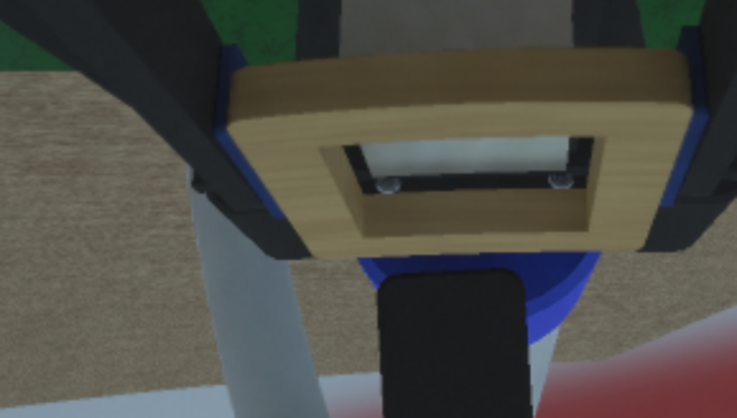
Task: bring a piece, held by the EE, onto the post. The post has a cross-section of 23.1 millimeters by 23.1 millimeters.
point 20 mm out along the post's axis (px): (464, 305)
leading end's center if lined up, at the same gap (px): (462, 135)
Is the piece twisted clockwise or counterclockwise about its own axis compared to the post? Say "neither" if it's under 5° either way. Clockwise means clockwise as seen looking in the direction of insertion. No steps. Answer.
neither
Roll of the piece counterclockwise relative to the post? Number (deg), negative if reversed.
0
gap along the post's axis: 0.4 mm
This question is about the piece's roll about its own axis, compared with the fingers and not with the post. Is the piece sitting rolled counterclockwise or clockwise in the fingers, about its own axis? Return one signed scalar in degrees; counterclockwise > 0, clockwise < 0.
0
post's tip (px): (462, 131)
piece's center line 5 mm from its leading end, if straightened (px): (468, 184)
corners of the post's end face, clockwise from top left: (337, 89), (575, 79), (565, 170), (372, 177)
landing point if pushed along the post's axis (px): (468, 140)
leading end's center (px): (468, 143)
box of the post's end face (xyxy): [337, 79, 575, 177]
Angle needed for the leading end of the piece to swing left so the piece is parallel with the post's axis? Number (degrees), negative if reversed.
0
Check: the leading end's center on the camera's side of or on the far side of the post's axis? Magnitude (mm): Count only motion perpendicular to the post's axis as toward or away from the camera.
2.2 mm to the far side
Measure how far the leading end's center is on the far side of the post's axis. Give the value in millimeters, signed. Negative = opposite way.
2.2
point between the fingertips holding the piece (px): (471, 169)
